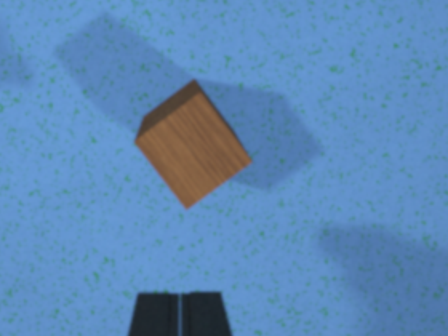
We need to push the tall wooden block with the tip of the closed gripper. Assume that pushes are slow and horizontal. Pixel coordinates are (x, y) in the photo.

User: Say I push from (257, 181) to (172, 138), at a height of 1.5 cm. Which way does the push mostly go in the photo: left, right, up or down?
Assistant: left

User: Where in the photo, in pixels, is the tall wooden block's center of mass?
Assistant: (190, 135)

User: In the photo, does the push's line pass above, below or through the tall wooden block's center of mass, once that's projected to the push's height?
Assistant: Below it

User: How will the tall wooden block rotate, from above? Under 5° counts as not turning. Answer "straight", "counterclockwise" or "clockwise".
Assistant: clockwise
